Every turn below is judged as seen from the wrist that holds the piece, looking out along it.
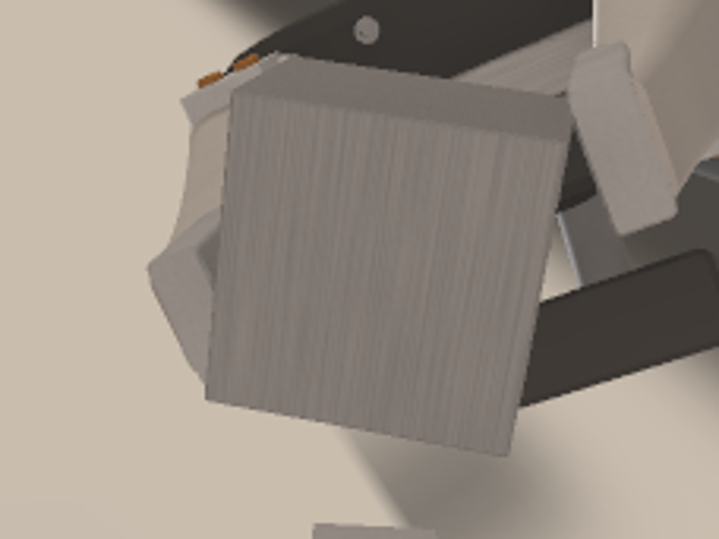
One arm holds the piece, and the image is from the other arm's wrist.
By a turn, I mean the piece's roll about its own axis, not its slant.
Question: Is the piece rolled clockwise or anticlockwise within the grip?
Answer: anticlockwise
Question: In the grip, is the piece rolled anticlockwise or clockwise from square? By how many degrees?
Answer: anticlockwise, 31°
